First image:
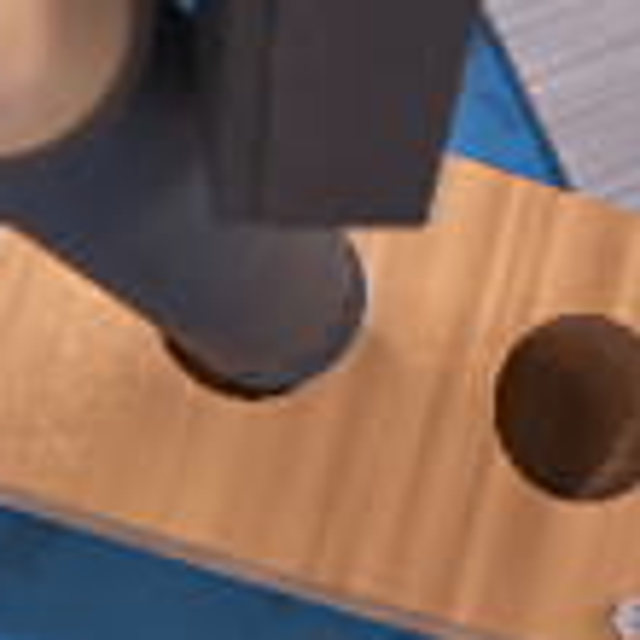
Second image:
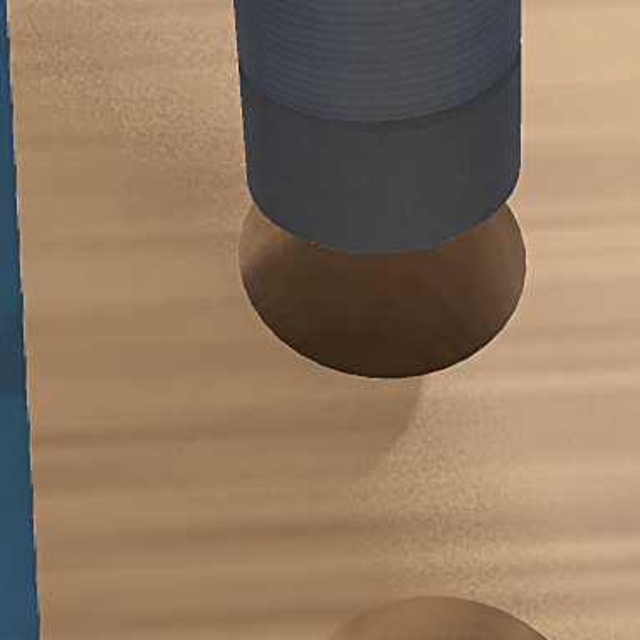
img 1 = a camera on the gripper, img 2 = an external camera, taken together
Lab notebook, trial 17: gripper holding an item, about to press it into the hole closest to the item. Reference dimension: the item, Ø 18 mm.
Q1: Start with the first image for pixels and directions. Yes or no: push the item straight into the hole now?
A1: No. Swing the item's upper end 19 deg to the right, pivoting on its leading end. Move the item 1.0 mm to the left and 1.4 mm toward the top of the picture. Then push it straight in.
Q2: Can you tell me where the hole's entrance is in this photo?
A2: (251, 303)
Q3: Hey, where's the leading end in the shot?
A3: (276, 297)
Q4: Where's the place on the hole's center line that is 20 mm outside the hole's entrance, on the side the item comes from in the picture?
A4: (278, 264)
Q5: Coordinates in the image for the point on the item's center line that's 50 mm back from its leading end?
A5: (142, 165)
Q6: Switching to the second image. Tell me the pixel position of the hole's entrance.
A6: (382, 256)
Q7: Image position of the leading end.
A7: (383, 179)
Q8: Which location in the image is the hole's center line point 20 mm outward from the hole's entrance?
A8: (409, 76)
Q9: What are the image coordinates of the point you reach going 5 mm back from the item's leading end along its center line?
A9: (381, 117)
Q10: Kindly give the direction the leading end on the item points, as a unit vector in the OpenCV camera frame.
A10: [0.10, 0.70, 0.71]
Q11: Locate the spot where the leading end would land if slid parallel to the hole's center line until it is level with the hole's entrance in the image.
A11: (369, 274)
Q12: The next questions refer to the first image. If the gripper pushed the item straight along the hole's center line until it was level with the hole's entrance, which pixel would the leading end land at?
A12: (261, 316)
